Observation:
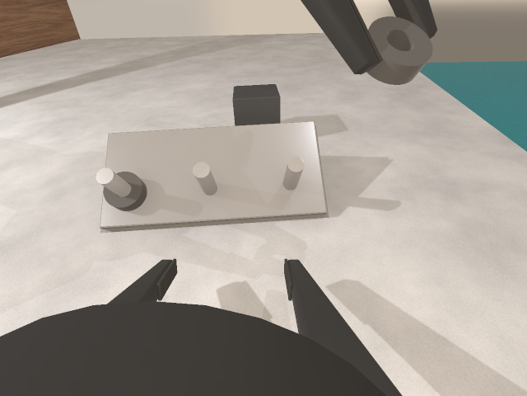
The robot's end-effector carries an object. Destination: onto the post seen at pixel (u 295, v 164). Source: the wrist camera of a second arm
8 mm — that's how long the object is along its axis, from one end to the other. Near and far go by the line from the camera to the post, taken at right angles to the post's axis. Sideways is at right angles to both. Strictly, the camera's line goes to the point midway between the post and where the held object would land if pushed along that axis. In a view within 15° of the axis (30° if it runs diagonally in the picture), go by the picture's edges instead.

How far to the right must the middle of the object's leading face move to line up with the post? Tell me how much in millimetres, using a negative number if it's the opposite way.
-17.7
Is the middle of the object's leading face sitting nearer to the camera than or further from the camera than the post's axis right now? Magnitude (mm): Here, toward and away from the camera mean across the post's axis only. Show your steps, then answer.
Leading end at (387, 60), post at (295, 164)
Gap along the axis ≈ 55.8 mm
Pushed straight on, it lands at (343, 138)
Its miss has a component of 41.6 px further from the camera
Scale that way ≈ 1.68 px/mm
Offset = 41.6 / 1.68 = 24.8 mm
Answer: 24.8 mm further
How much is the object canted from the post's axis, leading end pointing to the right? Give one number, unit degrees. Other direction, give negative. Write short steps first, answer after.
Leading end at (387, 60)
10 mm back along its center line: (403, 35)
If it were straight, that would be at (400, 37)
The difference has a component of 2.3 px to the right
At about 3.13 px/mm, that's 2.3 / 3.13 = 0.7 mm
Its tail end leans asin(0.7 / 10) = 4° that way, so its leading end points to the left
Answer: -4
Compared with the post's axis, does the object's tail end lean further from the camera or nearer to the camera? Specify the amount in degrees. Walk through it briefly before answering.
If it were straight, the object would be seen about 47° from end-on
It's seen about 55° from end-on
Its tail end leans 55 - 47 = 8° further from the camera, so its leading end points nearer to the camera
Answer: 8° further
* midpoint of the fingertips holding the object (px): (398, 54)
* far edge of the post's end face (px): (299, 156)
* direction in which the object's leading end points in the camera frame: [-0.13, 0.37, 0.92]
